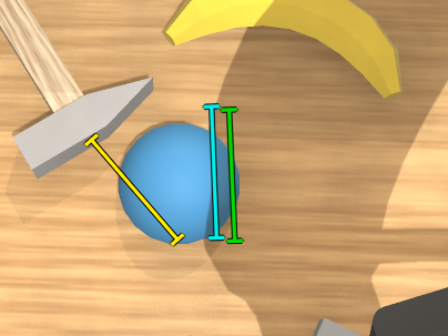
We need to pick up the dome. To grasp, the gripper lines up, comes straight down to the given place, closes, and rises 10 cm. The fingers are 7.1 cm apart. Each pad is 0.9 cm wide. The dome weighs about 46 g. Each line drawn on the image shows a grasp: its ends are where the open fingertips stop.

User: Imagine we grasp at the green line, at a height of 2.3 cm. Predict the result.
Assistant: A finger catches its edge, and pushes it aside.
